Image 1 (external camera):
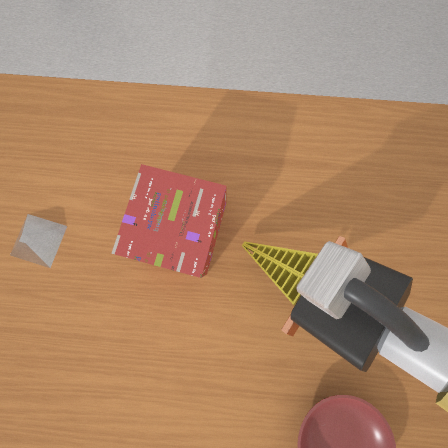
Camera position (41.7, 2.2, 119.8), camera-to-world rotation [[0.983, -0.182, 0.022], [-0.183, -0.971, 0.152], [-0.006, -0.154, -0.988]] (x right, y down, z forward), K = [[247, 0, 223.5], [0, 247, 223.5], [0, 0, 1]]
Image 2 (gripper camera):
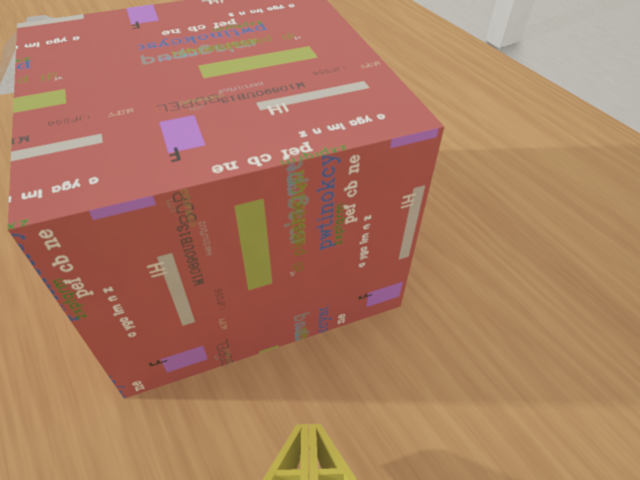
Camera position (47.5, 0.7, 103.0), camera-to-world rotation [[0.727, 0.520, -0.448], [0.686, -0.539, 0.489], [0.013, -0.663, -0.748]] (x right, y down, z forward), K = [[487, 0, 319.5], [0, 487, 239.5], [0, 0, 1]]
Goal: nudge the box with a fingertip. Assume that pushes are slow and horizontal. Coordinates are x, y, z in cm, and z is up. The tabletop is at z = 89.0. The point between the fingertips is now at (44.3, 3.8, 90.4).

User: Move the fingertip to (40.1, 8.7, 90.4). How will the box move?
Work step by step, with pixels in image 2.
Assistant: The push goes from (308, 437) to (320, 246).
In image 2, it goes mostly up.
The center of mass is at (223, 175). Projected to the push's height, it's at (232, 225).
The push's line passes right of the center of mass.
Pushing up, right of the center of mass, turns it counterclockwise.
Answer: It slides, and turns counterclockwise by about 20° (seen from above).
